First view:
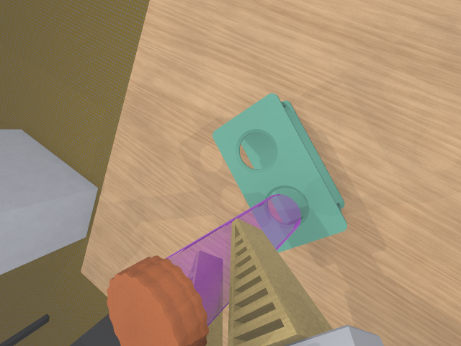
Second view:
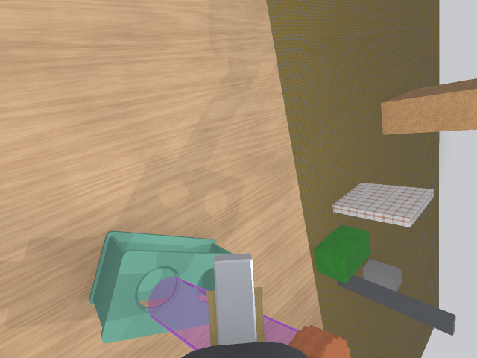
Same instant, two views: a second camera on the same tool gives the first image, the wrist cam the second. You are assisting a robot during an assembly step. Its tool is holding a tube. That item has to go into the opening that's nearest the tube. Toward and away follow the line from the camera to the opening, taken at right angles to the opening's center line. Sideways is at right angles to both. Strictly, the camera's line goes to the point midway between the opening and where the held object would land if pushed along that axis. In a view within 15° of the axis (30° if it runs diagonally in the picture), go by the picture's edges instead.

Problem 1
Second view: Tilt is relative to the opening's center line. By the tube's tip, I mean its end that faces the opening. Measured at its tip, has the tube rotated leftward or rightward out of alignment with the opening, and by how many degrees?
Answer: Leftward, 10°

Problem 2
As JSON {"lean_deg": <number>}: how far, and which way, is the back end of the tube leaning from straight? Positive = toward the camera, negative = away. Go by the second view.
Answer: {"lean_deg": 3}
